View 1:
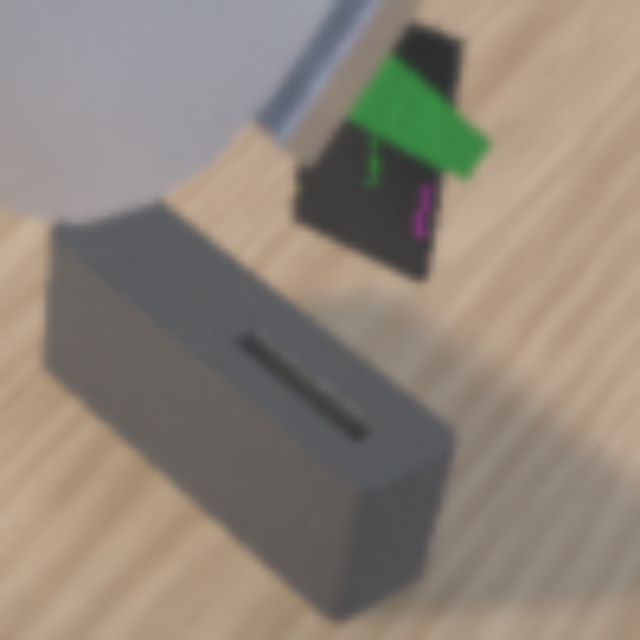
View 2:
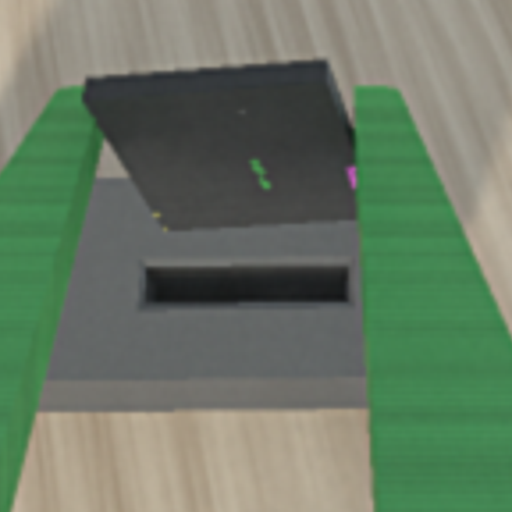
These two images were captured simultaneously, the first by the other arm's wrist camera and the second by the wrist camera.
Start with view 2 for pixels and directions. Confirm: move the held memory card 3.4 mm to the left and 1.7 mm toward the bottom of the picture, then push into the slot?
No. Tilt the held memory card's rear end 10 degrees to the right and 7 degrees toward the bottom of the picture, pivoting on its leading end. Then make that move, and guide it straight in.
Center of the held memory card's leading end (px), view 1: [357, 250]
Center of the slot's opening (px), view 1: [305, 384]
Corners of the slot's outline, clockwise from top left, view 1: [237, 341], [255, 332], [376, 429], [357, 439]
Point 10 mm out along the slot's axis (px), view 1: [315, 330]
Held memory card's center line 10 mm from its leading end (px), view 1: [367, 179]
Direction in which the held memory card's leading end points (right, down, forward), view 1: [-0.02, 0.80, 0.59]
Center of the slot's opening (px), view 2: [247, 282]
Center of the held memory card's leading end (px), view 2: [270, 214]
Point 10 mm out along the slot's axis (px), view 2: [244, 265]
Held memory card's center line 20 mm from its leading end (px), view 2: [231, 134]
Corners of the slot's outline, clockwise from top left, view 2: [146, 265], [349, 263], [350, 300], [143, 303]
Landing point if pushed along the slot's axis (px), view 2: [275, 265]
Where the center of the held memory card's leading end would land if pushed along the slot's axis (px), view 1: [330, 393]
